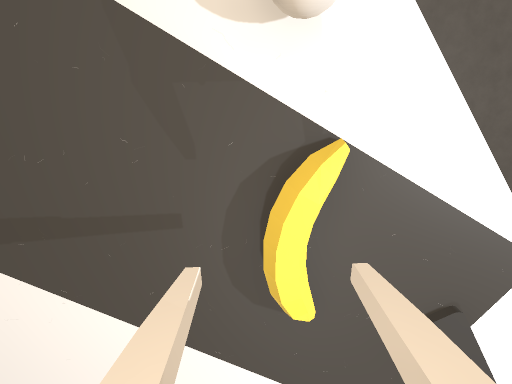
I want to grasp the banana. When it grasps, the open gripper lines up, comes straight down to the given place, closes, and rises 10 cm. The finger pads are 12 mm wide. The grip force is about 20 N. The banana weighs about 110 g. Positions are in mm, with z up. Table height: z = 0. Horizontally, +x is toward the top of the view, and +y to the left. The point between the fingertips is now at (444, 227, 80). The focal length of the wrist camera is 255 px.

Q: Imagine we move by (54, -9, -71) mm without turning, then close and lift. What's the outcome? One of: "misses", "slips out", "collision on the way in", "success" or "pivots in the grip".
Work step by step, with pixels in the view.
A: Open fingertips: (226, 152) and (337, 149)
Their height above the table: 9 mm
Way in: a finger hits the banana at (340, 158).
Answer: collision on the way in

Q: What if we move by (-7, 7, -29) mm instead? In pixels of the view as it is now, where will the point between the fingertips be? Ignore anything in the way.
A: (261, 255)

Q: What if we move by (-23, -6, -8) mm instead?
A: (284, 296)

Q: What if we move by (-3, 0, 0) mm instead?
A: (276, 278)
